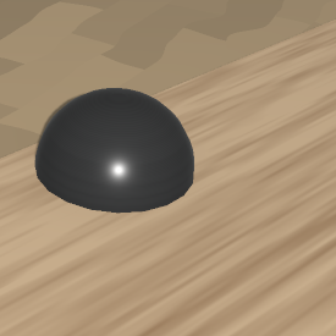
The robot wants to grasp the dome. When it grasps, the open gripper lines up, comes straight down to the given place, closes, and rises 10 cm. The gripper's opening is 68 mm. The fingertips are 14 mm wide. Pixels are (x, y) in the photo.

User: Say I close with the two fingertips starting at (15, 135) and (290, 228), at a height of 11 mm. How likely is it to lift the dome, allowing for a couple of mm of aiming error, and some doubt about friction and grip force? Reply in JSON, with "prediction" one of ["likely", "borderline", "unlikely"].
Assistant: {"prediction": "unlikely"}
